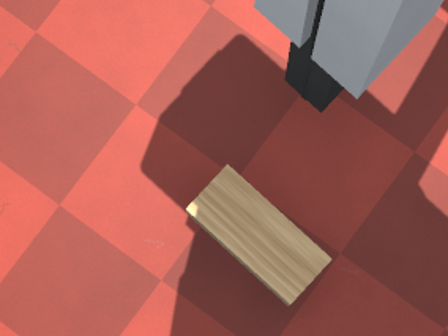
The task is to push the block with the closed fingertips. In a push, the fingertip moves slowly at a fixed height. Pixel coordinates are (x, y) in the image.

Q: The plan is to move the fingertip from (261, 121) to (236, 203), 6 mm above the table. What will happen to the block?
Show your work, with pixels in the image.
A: In the image, it goes mostly down.
The center of mass is at (258, 236).
The push's line passes left of the center of mass.
Pushing down, left of the center of mass, turns it counterclockwise.
Answer: It slides, and turns counterclockwise by about 35° (seen from above).
